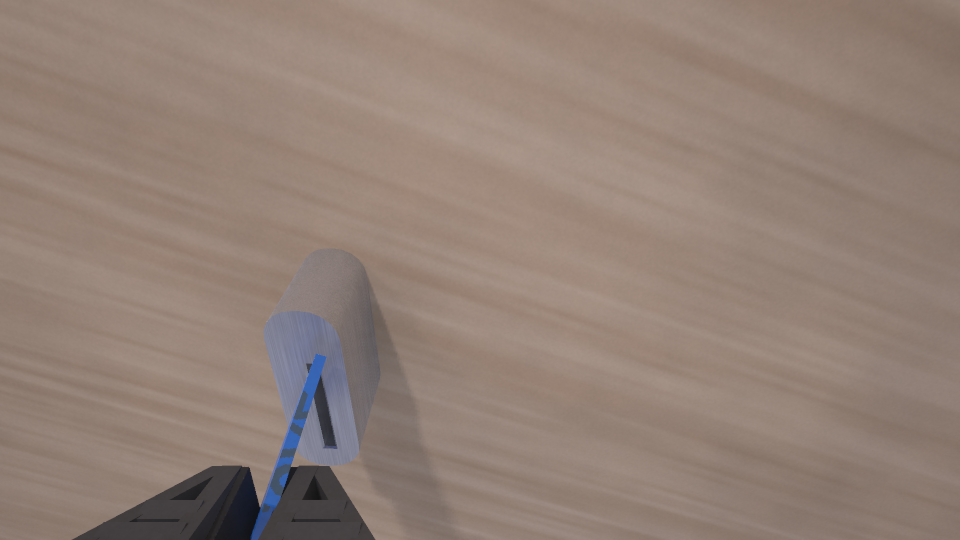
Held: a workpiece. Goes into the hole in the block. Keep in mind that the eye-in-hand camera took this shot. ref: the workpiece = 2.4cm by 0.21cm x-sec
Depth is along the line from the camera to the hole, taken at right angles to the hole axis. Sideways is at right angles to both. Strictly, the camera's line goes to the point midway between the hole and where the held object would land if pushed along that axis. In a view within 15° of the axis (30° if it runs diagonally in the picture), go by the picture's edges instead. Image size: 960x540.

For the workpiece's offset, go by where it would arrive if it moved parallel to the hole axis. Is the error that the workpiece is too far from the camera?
No
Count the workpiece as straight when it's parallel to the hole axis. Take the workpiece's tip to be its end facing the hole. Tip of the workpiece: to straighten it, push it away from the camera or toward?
Away
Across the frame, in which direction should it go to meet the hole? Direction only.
right
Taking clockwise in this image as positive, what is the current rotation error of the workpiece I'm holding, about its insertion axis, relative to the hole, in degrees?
+25°
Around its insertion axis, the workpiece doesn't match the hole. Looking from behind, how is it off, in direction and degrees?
Clockwise by 25°
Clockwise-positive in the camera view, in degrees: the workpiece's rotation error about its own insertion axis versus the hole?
25°
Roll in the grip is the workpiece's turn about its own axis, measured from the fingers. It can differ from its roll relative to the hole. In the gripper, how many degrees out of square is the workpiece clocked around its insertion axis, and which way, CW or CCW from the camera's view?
24° CW
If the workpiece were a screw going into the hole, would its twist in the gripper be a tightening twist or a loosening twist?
It would be a tightening twist of 24 degrees.
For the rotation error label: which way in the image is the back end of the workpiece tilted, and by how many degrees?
Right, 4°
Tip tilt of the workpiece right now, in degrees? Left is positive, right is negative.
+4°
